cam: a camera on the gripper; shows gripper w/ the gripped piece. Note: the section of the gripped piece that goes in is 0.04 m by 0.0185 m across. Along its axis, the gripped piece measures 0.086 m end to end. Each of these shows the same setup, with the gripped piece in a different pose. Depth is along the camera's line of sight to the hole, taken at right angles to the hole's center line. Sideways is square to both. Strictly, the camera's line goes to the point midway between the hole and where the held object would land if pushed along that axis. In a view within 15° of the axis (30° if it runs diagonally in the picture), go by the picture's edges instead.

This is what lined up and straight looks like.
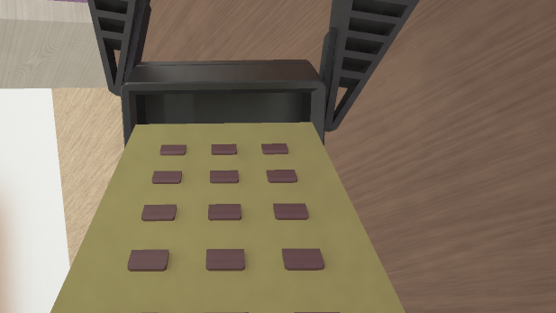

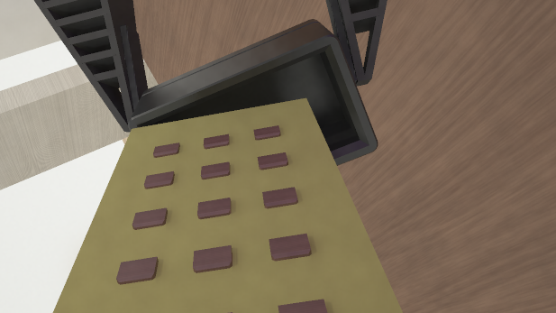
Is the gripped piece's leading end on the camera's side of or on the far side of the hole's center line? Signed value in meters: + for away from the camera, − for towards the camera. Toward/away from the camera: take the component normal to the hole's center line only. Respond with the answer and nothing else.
0.0022
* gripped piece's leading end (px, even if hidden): [225, 147]

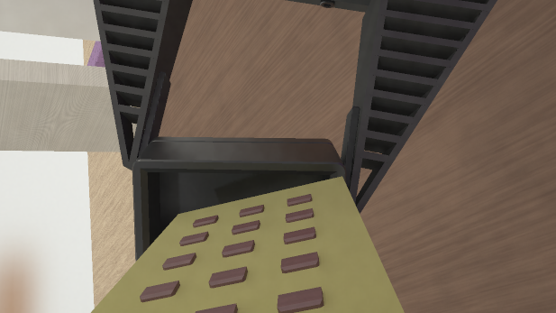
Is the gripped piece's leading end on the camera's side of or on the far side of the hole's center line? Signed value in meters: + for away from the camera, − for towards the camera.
0.0009
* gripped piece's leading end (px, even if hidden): [268, 232]

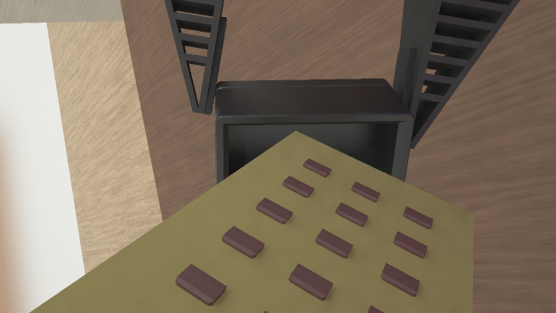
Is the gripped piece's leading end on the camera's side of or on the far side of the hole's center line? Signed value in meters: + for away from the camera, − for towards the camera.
-0.0019
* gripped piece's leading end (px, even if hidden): [364, 204]

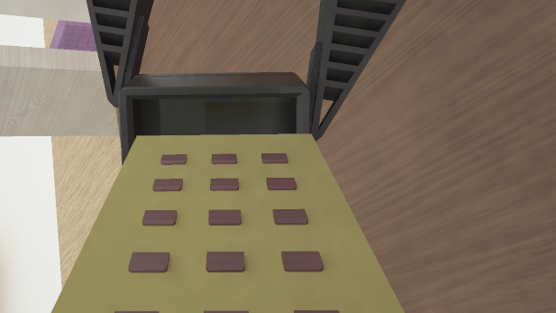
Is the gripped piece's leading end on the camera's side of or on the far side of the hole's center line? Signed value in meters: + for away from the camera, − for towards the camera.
0.0012
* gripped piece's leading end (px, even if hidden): [224, 170]

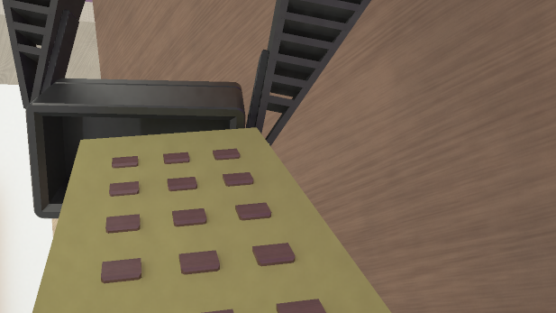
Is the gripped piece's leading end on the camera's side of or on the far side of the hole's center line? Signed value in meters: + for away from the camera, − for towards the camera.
-0.0034
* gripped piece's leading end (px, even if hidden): [171, 168]

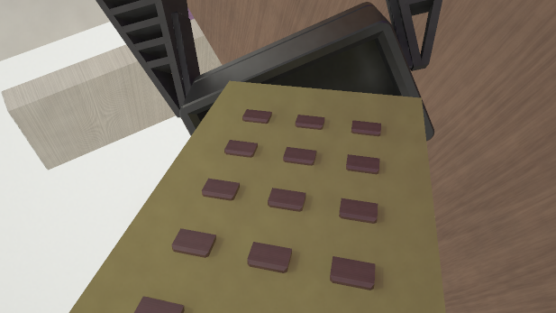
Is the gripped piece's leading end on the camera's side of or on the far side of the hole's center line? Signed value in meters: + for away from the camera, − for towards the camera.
-0.0012
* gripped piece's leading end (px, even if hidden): [319, 124]

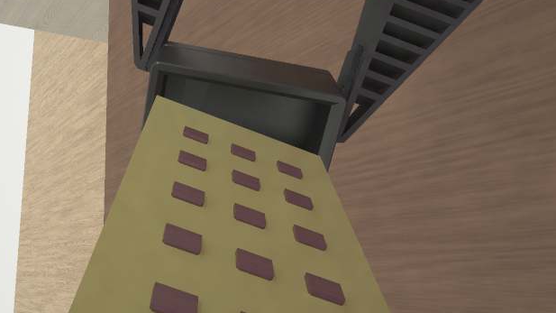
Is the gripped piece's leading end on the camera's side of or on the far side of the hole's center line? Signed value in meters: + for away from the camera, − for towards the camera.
-0.0010
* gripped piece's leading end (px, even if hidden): [224, 158]
